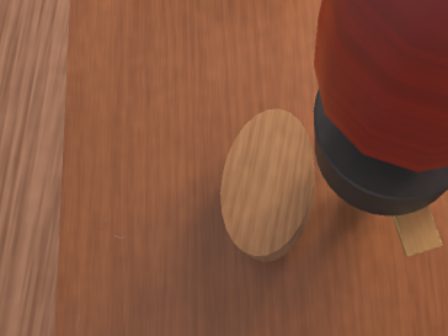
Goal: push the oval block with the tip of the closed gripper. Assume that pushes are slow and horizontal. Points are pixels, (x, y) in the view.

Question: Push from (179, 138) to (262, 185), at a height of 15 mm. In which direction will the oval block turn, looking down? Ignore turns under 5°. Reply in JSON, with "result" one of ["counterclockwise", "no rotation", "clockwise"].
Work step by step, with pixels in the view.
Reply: In the view, it goes mostly right.
The center of mass is at (270, 187).
The push's line passes through the center of mass.
Pushing right, through the center of mass, slides it with almost no turn.
Answer: {"result": "no rotation"}
